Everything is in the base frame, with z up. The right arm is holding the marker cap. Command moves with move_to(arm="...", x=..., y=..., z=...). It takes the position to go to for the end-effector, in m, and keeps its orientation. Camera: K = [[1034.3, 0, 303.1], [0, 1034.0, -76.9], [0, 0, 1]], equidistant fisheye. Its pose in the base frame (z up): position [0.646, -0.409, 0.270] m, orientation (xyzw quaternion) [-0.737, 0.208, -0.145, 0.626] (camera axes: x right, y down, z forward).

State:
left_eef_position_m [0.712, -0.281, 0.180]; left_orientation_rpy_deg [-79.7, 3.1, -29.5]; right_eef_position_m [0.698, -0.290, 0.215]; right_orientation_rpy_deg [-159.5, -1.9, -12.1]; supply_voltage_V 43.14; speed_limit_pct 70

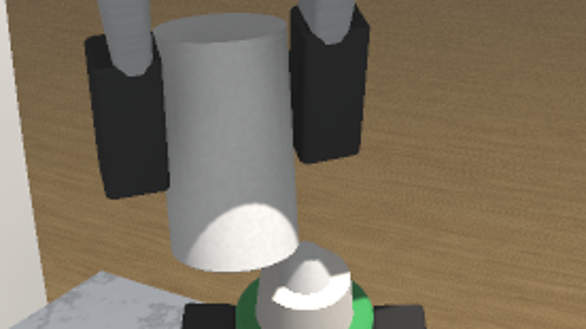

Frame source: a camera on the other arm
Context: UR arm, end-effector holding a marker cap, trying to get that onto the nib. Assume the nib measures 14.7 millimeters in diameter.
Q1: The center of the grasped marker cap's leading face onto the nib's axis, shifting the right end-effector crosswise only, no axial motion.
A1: move_to(arm="right", x=0.708, y=-0.293, z=0.215)
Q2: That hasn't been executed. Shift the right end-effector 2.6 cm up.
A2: move_to(arm="right", x=0.698, y=-0.290, z=0.241)
